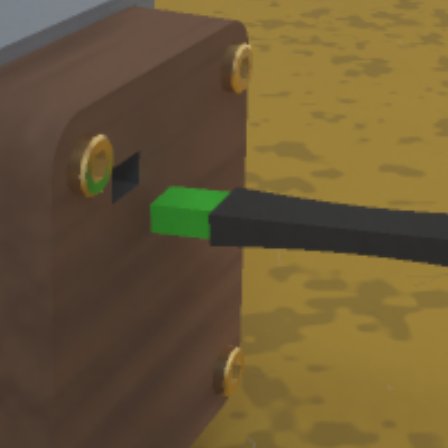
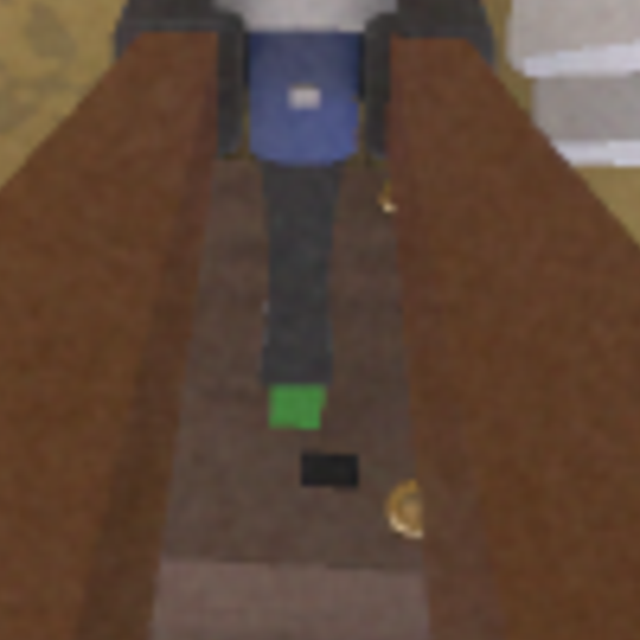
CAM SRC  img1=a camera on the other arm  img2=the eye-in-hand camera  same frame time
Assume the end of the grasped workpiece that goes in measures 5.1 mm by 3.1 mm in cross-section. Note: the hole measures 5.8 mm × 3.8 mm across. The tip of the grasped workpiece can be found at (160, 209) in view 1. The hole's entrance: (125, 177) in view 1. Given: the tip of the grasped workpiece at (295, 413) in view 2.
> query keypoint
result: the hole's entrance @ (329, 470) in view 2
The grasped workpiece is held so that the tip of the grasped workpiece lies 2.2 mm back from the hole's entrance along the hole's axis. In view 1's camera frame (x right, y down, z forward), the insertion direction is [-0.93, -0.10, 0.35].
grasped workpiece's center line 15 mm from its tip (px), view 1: (295, 223)
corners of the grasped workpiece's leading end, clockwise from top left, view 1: (149, 204), (170, 186), (171, 213), (151, 232)
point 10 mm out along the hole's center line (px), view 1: (214, 194)
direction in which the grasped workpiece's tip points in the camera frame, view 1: [-0.94, -0.02, 0.33]
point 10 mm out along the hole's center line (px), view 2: (336, 404)
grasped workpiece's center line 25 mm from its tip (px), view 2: (299, 255)
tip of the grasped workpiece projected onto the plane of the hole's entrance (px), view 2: (294, 427)
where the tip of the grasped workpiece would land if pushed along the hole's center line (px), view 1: (142, 205)

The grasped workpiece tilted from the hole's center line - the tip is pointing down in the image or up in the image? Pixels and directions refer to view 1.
down

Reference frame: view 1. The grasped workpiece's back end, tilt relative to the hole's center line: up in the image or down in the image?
up

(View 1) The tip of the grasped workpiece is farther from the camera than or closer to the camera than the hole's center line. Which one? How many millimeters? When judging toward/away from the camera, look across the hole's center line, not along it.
5 mm farther

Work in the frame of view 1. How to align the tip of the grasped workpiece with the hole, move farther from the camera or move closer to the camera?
closer

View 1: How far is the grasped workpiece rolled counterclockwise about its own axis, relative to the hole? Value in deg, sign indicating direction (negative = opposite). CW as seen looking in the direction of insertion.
0.7

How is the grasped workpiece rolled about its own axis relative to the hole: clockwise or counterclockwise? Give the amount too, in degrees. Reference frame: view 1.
0.7° counterclockwise

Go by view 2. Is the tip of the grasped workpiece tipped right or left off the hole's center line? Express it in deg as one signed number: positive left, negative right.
-2.1

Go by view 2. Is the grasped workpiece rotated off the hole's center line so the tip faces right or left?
right
